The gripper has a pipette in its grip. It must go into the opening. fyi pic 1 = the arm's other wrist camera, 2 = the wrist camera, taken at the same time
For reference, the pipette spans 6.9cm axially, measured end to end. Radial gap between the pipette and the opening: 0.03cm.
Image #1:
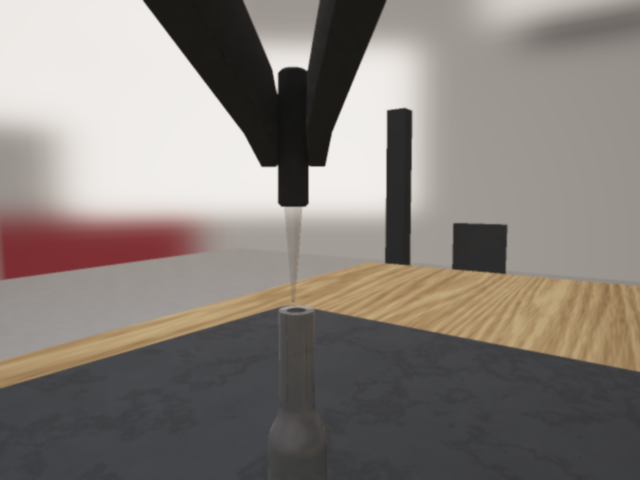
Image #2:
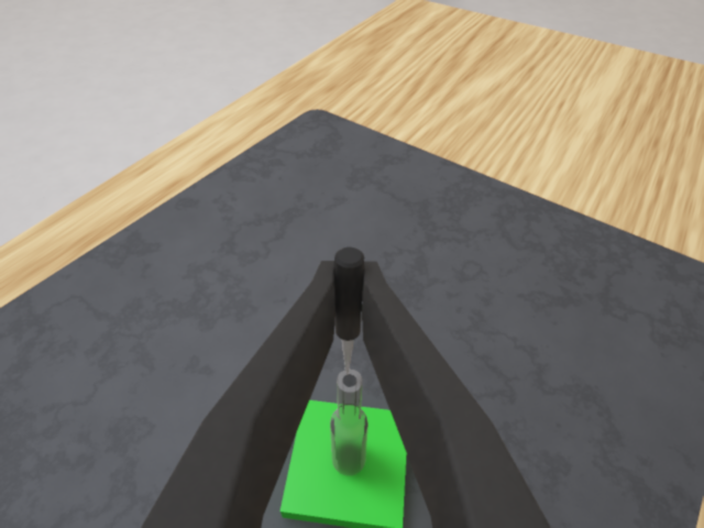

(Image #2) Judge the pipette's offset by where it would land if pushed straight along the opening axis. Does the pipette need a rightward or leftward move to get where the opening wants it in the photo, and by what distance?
Rightward, 1.1 mm
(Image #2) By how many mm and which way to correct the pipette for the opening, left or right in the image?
1.1 mm right
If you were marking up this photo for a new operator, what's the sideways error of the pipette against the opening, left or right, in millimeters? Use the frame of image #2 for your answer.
Left, 1.1 mm
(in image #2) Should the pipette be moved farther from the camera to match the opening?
No
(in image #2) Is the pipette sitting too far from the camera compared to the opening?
Yes
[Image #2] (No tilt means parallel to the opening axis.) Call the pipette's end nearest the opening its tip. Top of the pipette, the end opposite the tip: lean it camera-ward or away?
Camera-ward
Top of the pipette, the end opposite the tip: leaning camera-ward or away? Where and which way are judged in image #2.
Away
